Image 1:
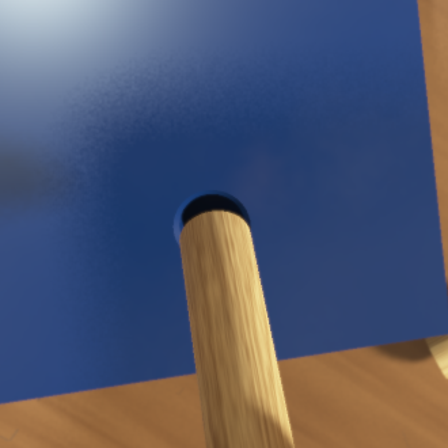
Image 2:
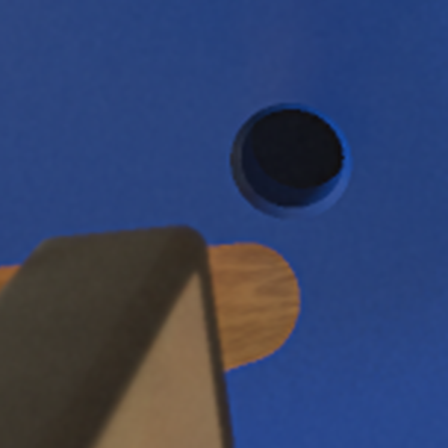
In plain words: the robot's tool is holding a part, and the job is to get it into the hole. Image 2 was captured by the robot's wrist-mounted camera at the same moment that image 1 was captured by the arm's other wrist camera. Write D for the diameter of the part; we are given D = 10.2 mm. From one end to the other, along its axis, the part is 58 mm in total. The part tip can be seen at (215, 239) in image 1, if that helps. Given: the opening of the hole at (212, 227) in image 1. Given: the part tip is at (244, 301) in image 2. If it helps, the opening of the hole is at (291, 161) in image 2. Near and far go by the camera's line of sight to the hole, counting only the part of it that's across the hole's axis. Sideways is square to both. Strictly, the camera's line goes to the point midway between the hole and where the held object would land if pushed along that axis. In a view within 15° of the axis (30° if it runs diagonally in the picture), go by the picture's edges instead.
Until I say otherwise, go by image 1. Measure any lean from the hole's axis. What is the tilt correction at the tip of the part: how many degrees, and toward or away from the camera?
21° away from the camera

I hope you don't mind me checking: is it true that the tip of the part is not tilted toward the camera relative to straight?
No
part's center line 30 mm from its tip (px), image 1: (241, 396)
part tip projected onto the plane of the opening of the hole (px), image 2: (285, 210)

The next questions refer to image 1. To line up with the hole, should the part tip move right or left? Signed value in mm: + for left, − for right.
0.6
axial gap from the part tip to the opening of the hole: 21.3 mm
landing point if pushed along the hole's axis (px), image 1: (217, 196)

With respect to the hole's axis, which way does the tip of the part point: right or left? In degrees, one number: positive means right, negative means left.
-8

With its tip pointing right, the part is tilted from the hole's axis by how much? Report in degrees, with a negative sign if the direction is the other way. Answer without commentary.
-8

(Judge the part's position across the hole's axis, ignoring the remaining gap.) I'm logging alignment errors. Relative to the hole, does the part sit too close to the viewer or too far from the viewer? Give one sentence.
It sits too close to the viewer.

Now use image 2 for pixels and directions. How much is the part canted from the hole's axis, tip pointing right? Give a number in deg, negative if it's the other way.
16
